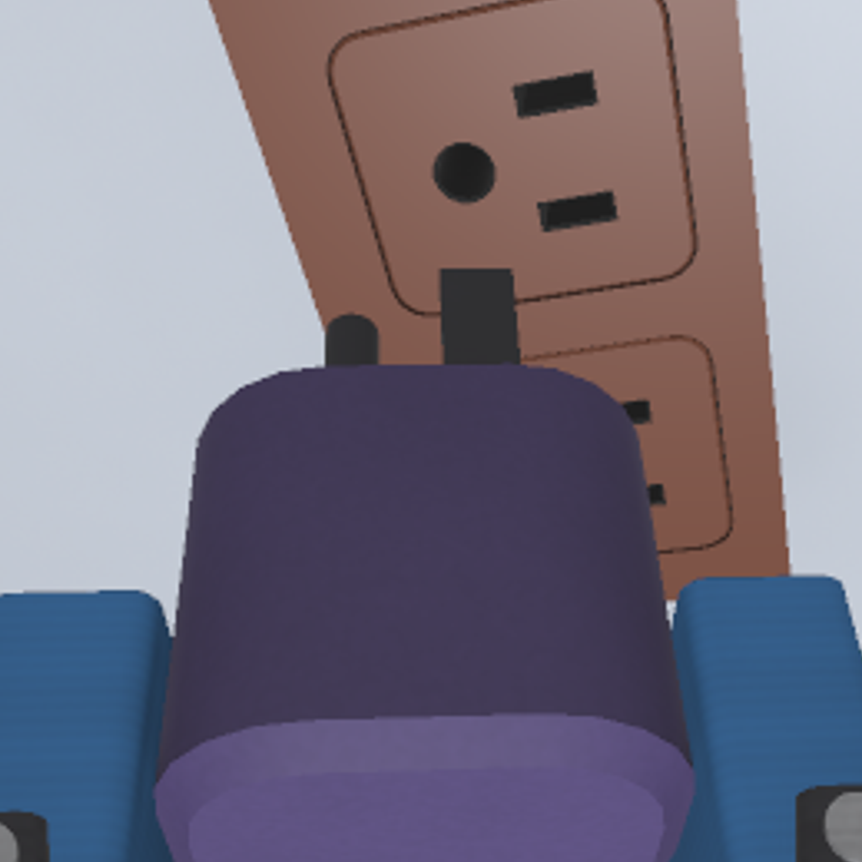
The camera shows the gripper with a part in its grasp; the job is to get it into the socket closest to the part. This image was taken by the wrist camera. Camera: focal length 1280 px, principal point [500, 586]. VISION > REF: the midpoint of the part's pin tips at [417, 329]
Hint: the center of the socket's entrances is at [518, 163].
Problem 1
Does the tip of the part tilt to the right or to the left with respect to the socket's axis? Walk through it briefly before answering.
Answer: Tip at [417, 329]
30 mm back along its center line: [423, 594]
If it were straight, that would be at [364, 541]
The difference has a component of 67.8 px to the right
At about 13.44 px/mm, that's 67.8 / 13.44 = 5.0 mm
Its rear end leans asin(5.0 / 30) = 10° that way, so its tip points to the left
Answer: left
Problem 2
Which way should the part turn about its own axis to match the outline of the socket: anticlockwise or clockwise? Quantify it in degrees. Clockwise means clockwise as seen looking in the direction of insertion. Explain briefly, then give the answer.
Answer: Across its tip, its midline runs from [326, 330] to [507, 328]
Matched to the socket, that would run from [331, 347] to [505, 311]
So it's rolled about 15° clockwise
Answer: anticlockwise, 15°
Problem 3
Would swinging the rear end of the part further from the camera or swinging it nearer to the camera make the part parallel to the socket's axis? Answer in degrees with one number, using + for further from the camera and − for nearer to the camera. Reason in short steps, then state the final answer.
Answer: Tip at [417, 329]
30 mm back along its center line: [423, 594]
If it were straight, that would be at [364, 541]
The difference has a component of 46.8 px further from the camera
At about 9.94 px/mm, that's 46.8 / 9.94 = 4.7 mm
Its rear end leans asin(4.7 / 30) = 9° that way, so its tip points nearer to the camera
Answer: -9
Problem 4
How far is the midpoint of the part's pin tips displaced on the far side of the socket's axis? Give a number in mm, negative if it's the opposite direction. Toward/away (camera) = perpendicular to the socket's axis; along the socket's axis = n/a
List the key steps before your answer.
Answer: Tip at [417, 329], socket at [518, 163]
Gap along the axis ≈ 28.4 mm
Pushed straight in, it lands at [451, 192]
Its miss has a component of 43.5 px further from the camera
Scale that way ≈ 8.98 px/mm
Offset = 43.5 / 8.98 = 4.8 mm
Answer: 4.8
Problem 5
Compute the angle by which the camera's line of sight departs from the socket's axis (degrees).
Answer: 24°
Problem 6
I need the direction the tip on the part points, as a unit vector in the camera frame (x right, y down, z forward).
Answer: [-0.05, -0.79, 0.60]
